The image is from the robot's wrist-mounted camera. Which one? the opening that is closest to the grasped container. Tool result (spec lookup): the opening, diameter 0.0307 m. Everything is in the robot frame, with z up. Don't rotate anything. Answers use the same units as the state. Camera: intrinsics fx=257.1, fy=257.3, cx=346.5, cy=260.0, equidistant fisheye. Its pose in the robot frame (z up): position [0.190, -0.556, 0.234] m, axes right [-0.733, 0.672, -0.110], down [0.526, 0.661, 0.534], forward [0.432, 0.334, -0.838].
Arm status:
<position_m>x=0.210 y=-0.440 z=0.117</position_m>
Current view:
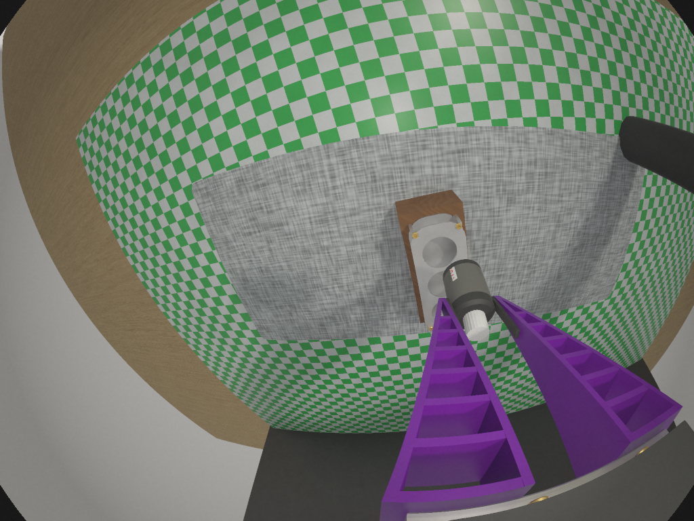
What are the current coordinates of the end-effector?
x=0.210 y=-0.440 z=0.117
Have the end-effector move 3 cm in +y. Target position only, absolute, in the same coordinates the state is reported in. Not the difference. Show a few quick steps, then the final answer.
Now at x=0.210 y=-0.440 z=0.117
Move by x=0.000 y=0.030 z=0.000
x: 0.210 + 0.000 = 0.210
y: -0.440 + 0.030 = -0.410
z: 0.117 + 0.000 = 0.117
Answer: x=0.210 y=-0.410 z=0.117
